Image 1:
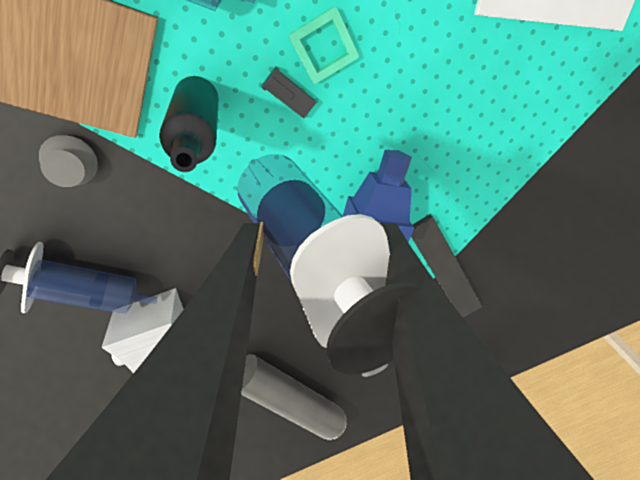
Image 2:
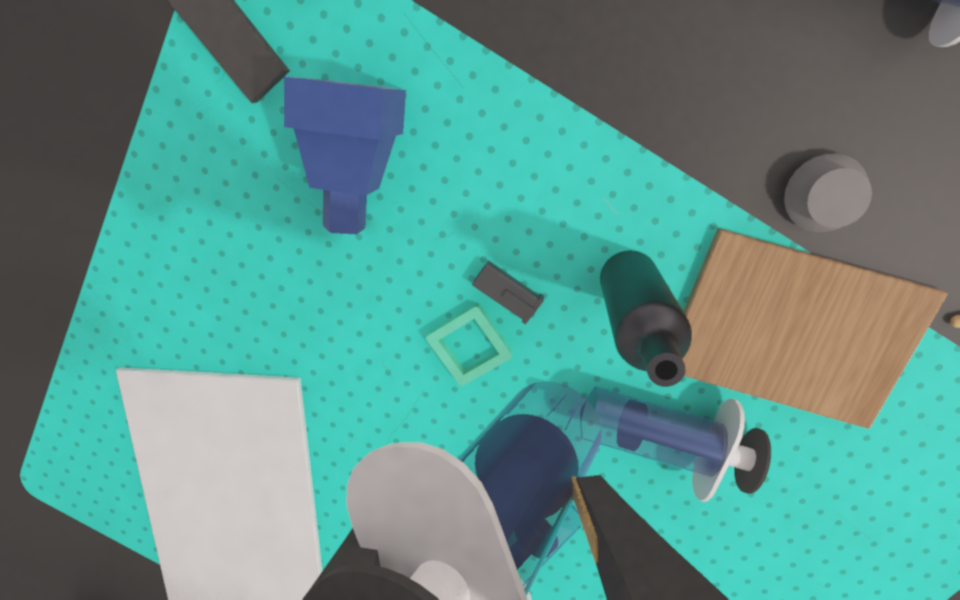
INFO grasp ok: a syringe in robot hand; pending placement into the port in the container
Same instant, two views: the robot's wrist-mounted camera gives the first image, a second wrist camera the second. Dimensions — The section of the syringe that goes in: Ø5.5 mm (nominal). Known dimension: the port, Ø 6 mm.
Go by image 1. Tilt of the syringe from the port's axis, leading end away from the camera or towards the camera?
towards
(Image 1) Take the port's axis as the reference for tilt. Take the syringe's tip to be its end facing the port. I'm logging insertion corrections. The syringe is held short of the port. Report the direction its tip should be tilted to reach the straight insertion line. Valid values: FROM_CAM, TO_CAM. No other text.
FROM_CAM
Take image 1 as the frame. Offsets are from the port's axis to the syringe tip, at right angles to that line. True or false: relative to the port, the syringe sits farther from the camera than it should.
False
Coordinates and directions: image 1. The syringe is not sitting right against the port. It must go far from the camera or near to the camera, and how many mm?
Far from the camera, by 5.6 mm.
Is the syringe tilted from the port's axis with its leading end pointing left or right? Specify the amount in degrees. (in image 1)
left, 17°
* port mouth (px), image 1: [183, 160]
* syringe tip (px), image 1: [254, 164]
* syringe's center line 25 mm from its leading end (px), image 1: [280, 198]
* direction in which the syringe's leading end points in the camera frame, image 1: [-0.44, -0.56, 0.70]
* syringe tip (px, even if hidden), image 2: [570, 401]
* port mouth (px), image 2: [666, 370]
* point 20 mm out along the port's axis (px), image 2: [681, 407]
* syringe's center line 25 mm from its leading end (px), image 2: [540, 445]
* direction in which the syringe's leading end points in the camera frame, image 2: [0.41, -0.24, 0.88]
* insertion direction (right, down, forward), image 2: [0.12, -0.33, 0.94]
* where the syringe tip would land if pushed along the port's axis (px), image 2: [569, 379]
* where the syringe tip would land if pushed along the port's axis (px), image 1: [252, 151]
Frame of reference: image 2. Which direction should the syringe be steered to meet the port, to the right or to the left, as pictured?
It should be steered to the right.
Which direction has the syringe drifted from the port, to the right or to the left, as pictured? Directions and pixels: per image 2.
It has drifted to the left.
